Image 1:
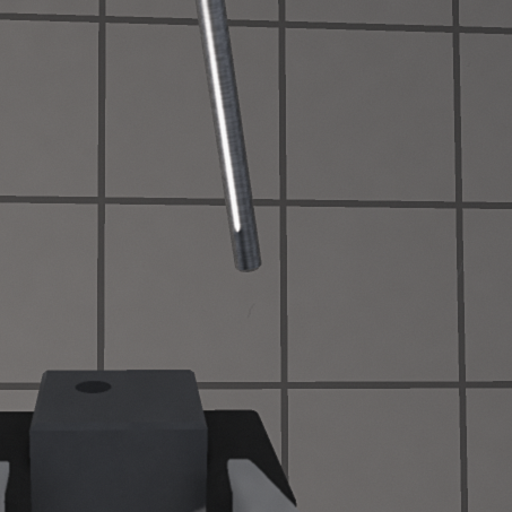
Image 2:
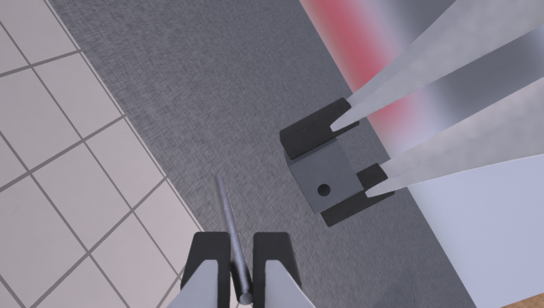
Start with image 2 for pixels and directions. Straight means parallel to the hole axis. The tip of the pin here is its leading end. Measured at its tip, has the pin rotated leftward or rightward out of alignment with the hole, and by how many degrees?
Leftward, 7°

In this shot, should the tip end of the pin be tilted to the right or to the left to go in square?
It should be tilted to the right.

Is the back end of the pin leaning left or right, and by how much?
Right, 7°

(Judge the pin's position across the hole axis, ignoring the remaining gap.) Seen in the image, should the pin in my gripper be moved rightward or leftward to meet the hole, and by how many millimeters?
Rightward, 36.4 mm

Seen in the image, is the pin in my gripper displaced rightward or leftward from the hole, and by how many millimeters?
Leftward, 36.4 mm

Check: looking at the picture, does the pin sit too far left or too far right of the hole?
Too far left

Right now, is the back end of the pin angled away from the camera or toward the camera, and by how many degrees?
Away from the camera, 8 degrees

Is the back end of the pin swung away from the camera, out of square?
Yes

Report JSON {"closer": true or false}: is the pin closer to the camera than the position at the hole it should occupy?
{"closer": true}

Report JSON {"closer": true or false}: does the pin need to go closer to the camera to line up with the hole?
{"closer": false}
